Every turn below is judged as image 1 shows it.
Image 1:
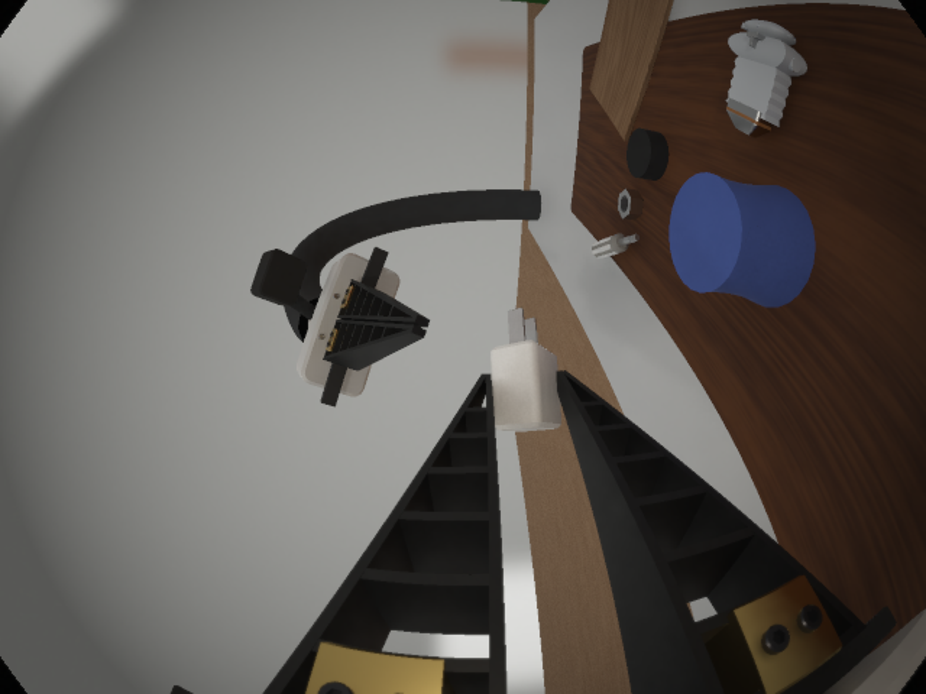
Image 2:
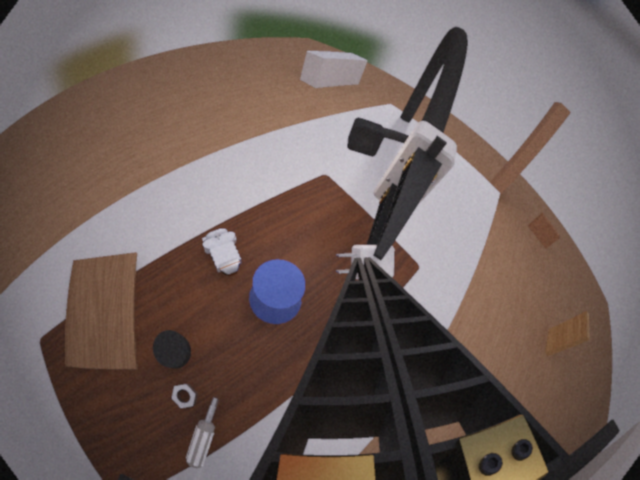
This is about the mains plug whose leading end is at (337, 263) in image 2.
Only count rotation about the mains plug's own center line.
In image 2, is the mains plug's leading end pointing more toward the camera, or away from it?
toward
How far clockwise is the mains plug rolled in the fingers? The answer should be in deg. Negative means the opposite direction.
-30
